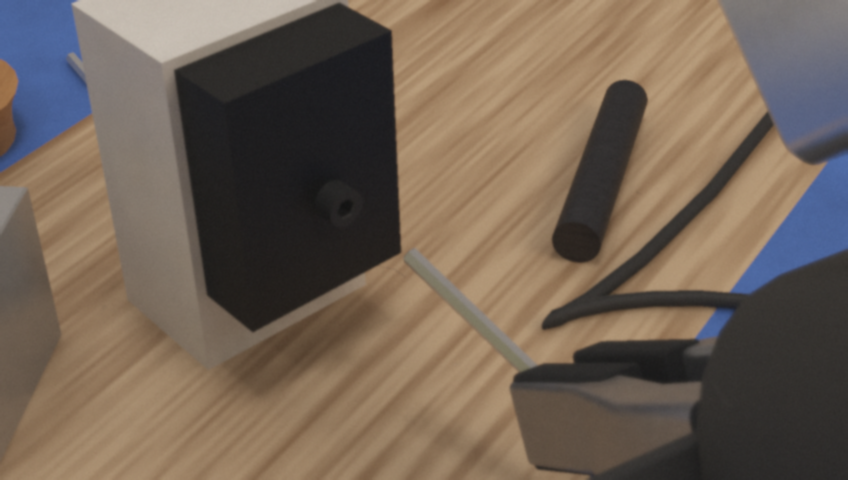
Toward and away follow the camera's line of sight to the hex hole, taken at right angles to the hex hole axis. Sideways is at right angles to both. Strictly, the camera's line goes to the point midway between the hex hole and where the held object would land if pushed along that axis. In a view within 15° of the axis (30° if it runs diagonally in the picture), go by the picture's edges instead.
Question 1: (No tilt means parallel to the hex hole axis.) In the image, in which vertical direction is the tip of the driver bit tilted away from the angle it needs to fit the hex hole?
Up
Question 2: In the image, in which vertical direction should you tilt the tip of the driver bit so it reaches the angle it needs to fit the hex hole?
Down
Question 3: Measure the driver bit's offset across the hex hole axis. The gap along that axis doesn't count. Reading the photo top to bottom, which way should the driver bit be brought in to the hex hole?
Toward the top
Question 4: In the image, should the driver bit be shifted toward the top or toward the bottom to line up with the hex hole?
Toward the top
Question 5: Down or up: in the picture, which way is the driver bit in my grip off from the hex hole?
down
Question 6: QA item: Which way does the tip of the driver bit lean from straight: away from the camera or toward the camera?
The tip leans 20° toward the camera.
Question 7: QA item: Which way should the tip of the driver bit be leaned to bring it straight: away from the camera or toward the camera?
The tip should be leaned 20° away from the camera.
